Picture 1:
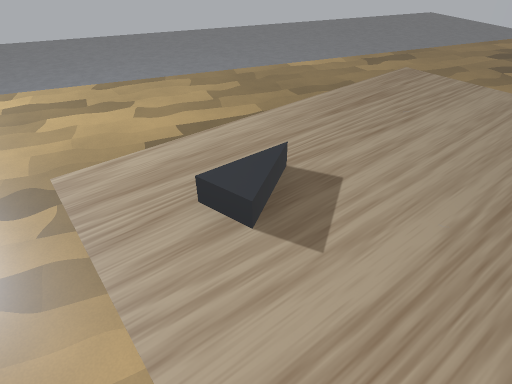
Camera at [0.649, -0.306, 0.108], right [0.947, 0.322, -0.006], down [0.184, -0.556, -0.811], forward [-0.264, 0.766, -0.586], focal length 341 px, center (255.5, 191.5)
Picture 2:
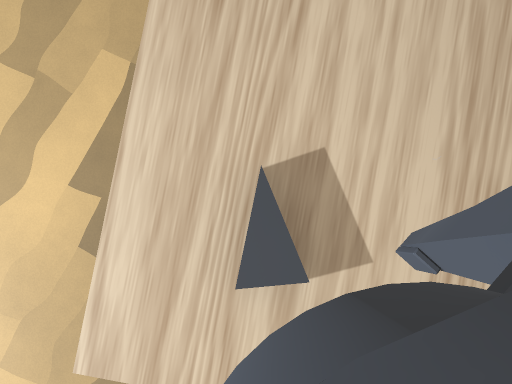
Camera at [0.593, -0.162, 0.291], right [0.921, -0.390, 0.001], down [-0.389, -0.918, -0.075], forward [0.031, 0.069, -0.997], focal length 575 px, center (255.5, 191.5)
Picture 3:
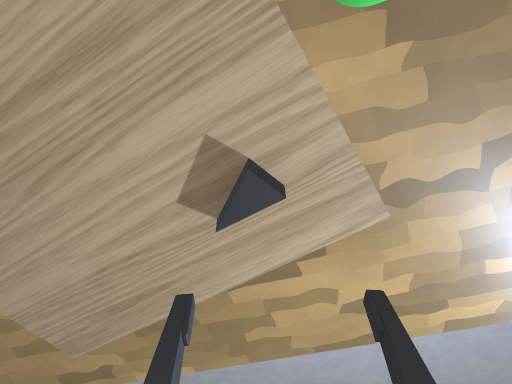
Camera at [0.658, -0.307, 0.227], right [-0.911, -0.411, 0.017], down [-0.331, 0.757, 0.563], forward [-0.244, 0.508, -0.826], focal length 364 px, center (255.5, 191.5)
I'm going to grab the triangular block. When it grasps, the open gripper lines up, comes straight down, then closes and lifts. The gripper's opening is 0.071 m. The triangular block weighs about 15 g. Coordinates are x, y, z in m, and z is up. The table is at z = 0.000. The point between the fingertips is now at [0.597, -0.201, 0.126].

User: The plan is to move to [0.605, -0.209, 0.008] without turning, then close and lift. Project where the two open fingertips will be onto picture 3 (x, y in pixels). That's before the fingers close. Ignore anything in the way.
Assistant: [210, 146] and [316, 144]

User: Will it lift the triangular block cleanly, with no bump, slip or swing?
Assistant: No
